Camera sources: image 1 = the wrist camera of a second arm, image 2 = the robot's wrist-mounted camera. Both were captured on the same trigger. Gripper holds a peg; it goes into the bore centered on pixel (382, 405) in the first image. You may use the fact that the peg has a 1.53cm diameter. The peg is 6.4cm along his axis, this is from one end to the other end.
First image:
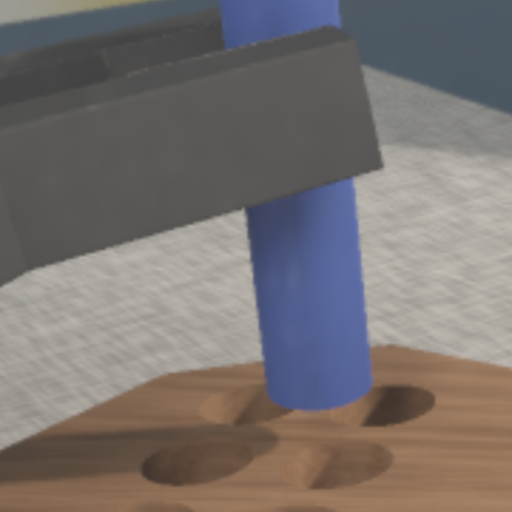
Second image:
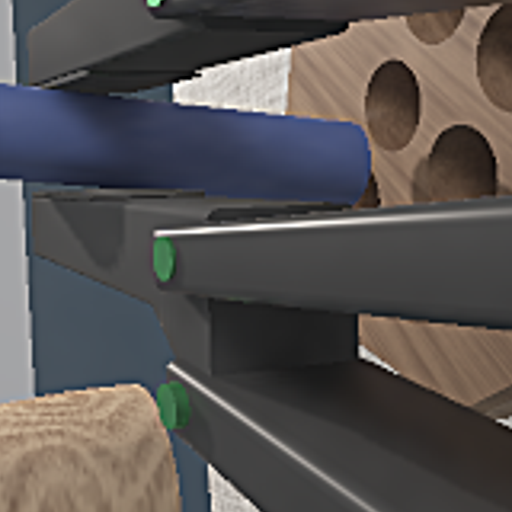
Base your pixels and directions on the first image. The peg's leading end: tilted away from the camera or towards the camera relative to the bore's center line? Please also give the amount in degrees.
away, 6.2°
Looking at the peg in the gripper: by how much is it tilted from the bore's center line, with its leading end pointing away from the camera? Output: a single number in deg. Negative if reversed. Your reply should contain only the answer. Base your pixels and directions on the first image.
6.2
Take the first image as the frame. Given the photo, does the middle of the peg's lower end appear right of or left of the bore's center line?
left
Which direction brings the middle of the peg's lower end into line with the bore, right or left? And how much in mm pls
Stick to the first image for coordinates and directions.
right, 9 mm
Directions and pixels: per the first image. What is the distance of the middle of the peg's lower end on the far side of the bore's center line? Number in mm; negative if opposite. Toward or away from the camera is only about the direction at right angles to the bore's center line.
-9
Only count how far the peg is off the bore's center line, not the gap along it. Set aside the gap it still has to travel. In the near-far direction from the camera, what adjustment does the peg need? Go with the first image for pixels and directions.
Move it farther from the camera.
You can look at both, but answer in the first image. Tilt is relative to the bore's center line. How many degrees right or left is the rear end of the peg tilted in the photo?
1.8° right.
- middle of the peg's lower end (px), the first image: (319, 385)
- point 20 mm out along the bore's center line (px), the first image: (367, 284)
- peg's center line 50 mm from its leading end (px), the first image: (285, 61)
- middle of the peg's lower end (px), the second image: (345, 165)
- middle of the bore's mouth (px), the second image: (354, 200)
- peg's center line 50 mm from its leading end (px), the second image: (70, 138)
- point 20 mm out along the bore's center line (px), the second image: (258, 204)
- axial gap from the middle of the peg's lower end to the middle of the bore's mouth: 8 mm
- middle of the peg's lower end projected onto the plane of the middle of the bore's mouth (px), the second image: (388, 164)
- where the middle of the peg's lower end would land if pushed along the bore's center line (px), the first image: (327, 437)
